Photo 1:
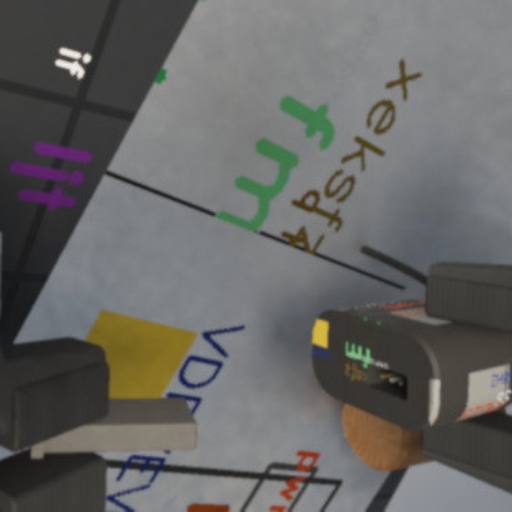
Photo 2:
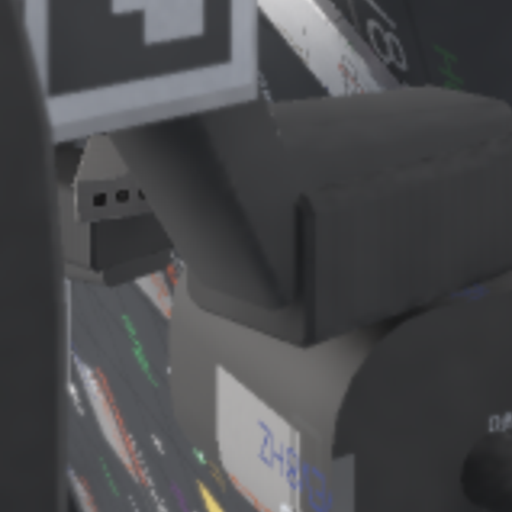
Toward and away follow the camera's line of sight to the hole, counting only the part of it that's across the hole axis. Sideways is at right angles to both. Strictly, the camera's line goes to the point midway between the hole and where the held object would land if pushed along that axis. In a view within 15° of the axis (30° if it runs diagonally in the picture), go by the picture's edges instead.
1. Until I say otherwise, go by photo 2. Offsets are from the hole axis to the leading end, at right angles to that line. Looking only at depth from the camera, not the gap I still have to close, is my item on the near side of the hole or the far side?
It's on the far side.

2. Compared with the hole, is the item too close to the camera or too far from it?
Too far

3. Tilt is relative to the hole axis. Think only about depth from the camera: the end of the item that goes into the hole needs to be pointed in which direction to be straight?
Away from the camera

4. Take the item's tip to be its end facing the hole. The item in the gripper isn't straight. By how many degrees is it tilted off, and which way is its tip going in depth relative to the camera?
17.3°, tip toward the camera

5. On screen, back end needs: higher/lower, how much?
Lower, 15.0°
